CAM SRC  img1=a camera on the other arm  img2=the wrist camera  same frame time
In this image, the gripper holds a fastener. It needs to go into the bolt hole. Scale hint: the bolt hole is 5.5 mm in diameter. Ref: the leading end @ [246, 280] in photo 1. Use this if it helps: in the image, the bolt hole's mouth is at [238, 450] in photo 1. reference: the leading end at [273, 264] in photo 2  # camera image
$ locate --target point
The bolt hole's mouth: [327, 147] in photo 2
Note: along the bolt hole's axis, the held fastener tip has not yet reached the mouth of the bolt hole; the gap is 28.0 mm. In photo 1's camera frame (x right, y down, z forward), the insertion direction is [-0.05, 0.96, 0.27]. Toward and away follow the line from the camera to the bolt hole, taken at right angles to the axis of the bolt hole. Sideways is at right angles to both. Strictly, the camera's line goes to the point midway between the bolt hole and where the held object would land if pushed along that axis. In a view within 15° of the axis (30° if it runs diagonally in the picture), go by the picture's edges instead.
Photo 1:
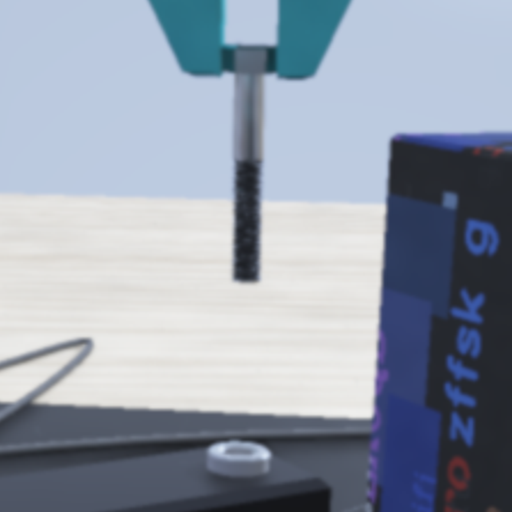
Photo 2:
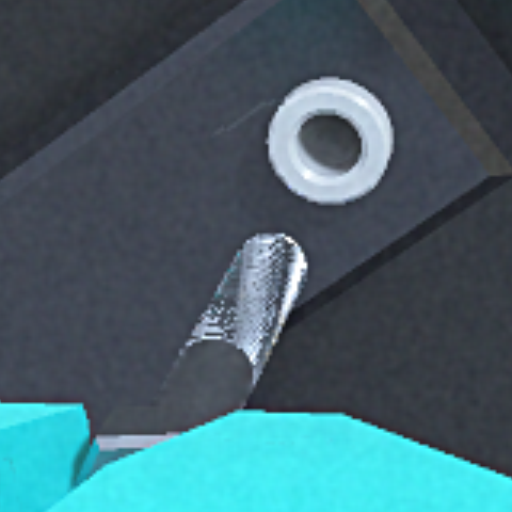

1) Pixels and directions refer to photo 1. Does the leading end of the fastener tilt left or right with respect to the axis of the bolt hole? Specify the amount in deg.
Right, 1.3 degrees
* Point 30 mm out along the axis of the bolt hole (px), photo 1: [246, 268]
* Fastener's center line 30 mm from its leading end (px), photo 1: [249, 87]
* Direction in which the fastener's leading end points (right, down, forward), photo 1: [-0.03, 0.96, 0.28]
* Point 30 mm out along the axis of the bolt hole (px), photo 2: [267, 274]
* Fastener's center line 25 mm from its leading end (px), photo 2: [193, 415]
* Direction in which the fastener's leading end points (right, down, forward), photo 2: [0.06, -0.38, 0.92]
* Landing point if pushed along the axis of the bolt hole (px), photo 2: [328, 147]
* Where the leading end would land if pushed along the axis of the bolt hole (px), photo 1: [239, 450]
